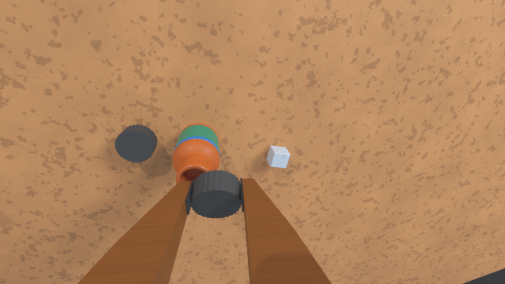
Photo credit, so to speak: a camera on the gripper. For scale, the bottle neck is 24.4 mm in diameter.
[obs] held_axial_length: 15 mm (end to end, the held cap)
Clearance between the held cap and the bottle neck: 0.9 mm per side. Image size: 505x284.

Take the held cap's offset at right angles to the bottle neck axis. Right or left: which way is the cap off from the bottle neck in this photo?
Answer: It's off to the right.
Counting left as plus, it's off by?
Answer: -15.3 mm
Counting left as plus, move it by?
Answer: 15.3 mm
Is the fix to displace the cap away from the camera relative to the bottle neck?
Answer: Yes
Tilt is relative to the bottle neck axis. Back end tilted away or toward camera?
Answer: away
